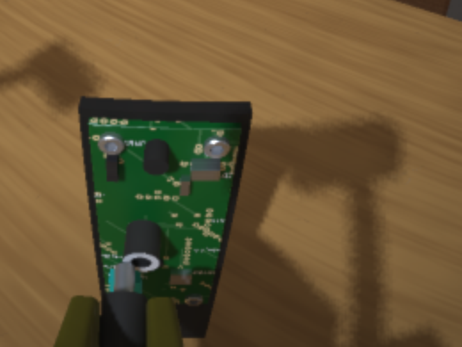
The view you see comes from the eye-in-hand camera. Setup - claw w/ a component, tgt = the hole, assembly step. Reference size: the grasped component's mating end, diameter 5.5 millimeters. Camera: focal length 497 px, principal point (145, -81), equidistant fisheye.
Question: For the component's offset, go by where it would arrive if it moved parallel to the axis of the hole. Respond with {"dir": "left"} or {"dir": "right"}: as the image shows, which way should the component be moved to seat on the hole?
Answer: {"dir": "right"}
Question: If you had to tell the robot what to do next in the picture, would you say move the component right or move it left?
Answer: I'd say move it right.
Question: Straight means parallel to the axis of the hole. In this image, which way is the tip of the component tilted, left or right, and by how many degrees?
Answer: Left, 4 degrees
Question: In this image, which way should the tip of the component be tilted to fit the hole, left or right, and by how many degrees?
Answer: Right, 4 degrees
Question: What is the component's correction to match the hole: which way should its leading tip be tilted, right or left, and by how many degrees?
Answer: Right, 4 degrees
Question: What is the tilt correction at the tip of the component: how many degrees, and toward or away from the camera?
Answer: 5° away from the camera
